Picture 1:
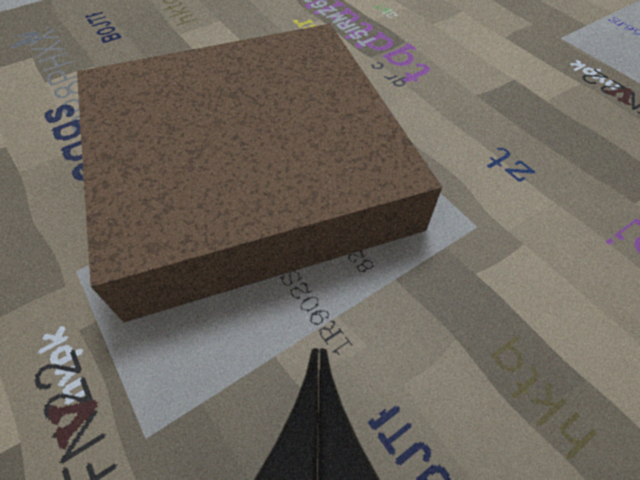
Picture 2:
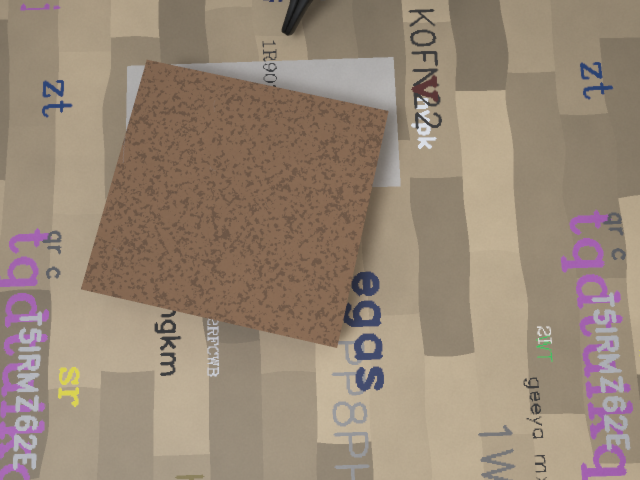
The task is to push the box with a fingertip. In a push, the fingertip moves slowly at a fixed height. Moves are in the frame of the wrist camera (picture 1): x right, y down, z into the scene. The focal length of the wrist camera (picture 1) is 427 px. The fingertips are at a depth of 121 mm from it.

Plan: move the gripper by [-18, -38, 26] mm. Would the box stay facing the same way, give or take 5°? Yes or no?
Yes
